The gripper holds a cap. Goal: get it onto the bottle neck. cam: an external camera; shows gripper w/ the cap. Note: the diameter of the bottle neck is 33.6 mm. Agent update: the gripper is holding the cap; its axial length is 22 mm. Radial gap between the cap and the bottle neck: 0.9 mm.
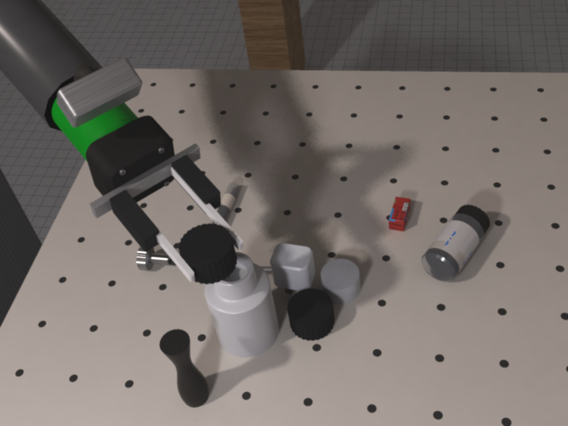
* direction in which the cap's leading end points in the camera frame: [0.11, 0.68, 0.73]
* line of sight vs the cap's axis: 41 deg
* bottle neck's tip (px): [232, 267]

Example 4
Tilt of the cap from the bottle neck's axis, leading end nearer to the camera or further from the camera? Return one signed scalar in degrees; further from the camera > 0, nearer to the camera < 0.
0

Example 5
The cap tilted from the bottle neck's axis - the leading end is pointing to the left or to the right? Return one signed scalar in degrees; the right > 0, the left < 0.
0
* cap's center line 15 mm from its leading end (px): [207, 250]
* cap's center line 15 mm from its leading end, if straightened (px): [207, 250]
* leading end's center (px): [211, 263]
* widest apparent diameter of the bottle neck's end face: 41 px
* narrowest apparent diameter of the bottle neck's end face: 31 px
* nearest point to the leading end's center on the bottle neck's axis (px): [226, 245]

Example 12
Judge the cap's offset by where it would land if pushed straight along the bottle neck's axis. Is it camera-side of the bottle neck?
Yes.

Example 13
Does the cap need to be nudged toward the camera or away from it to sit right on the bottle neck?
Away from it
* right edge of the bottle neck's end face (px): [251, 262]

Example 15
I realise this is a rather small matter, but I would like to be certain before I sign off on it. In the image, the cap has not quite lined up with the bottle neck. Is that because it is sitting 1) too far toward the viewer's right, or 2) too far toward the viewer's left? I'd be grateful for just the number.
2

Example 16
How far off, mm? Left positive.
14.3 mm
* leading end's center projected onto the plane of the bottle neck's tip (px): [217, 285]
